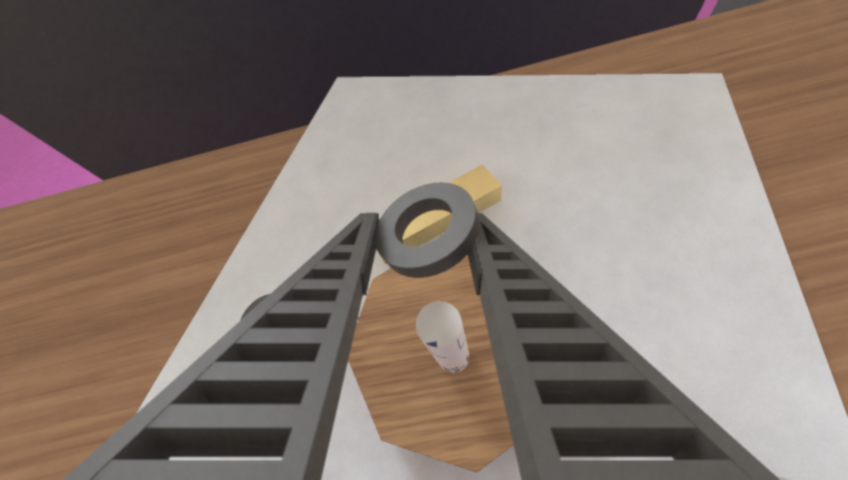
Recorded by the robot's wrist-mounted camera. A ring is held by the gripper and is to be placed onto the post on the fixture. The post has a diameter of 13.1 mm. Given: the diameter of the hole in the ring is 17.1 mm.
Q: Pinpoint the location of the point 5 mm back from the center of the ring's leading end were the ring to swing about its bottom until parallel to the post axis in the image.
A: (427, 223)
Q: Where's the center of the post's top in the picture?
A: (438, 323)
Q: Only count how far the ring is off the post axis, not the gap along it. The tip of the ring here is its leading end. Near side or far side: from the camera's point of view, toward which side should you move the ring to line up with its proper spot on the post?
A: Near side
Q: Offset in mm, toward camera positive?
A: -21.3 mm
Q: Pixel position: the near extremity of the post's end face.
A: (445, 346)
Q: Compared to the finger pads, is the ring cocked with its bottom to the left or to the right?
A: Right
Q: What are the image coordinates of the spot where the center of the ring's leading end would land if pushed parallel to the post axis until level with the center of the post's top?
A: (435, 253)
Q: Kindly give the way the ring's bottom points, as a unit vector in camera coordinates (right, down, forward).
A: [0.38, 0.61, 0.69]
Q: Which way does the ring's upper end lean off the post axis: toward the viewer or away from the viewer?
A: Away
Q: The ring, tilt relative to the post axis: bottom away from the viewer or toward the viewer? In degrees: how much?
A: 12 degrees toward
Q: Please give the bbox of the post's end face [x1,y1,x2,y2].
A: [415, 301, 461, 347]
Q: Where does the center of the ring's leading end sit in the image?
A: (429, 233)
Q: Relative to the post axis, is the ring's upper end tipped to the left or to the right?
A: Left
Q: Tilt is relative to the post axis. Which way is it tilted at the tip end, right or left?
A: right
